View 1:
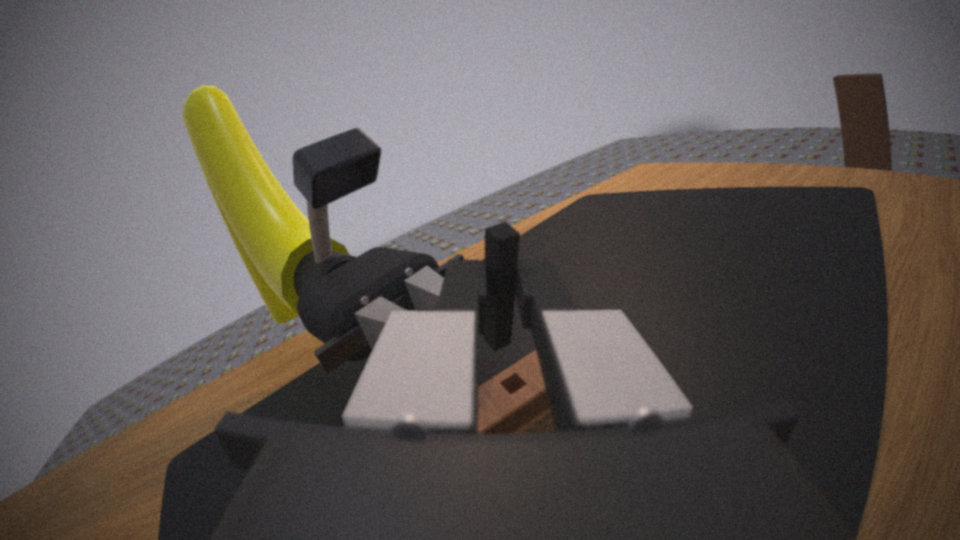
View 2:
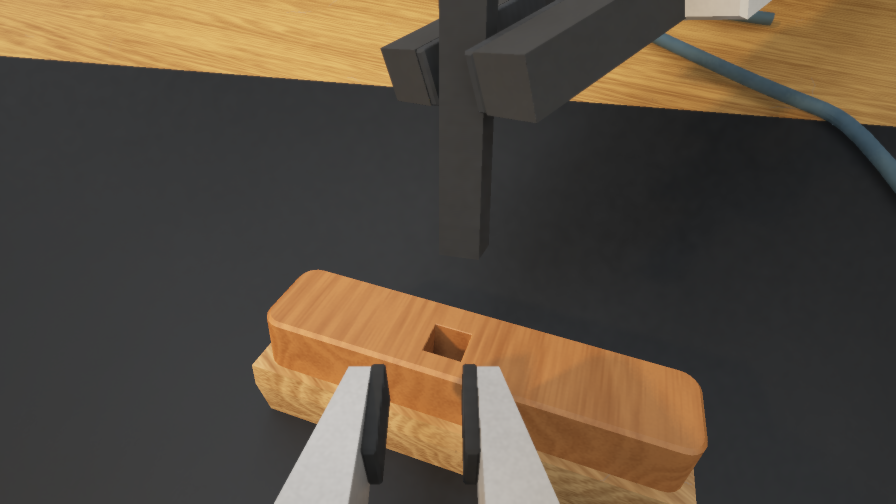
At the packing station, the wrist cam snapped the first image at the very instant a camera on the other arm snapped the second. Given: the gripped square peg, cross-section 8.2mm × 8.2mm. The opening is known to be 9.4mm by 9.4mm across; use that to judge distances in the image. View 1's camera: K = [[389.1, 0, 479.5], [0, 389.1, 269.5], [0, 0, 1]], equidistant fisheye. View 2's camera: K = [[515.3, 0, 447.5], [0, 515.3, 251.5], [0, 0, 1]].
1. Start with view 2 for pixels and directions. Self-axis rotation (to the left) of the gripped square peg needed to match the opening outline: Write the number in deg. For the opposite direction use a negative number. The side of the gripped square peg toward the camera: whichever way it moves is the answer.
-0.7

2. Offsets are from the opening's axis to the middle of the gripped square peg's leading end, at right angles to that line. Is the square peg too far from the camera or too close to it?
Too close to the camera, by 1.6 mm.

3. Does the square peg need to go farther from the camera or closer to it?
Farther from the camera, by 1.6 mm.

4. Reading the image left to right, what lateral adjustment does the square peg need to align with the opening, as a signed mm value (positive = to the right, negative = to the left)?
-1.1 mm

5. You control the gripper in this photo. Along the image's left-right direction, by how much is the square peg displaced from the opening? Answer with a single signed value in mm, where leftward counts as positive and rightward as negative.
-1.1 mm

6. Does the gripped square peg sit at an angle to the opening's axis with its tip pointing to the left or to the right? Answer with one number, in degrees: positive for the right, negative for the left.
5.7

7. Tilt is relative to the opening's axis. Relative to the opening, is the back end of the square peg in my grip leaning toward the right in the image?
No

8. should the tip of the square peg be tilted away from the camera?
yes

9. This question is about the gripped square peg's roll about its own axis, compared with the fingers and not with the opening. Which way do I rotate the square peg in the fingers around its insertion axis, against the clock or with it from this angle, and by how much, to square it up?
With the clock, 31.4°

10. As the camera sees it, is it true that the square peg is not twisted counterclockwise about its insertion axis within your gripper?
No
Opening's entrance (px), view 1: (513, 383)
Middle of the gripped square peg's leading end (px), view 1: (497, 341)
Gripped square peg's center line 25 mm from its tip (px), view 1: (499, 297)
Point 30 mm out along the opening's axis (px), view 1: (501, 339)
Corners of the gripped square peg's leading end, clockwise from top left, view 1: (483, 338), (500, 331), (511, 343), (494, 351)
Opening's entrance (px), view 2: (447, 341)
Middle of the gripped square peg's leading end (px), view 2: (464, 249)
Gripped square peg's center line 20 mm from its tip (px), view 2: (466, 152)
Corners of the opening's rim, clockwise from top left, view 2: (435, 324), (471, 334), (460, 361), (422, 349)
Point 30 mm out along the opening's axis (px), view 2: (460, 239)
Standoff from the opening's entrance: 28.7 mm
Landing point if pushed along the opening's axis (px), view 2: (451, 347)
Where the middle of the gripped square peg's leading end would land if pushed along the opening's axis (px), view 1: (509, 383)

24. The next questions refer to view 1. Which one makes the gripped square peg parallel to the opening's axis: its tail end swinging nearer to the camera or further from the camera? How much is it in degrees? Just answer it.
7.0° further

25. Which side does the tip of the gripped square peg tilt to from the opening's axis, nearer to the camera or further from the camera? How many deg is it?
7.0° further
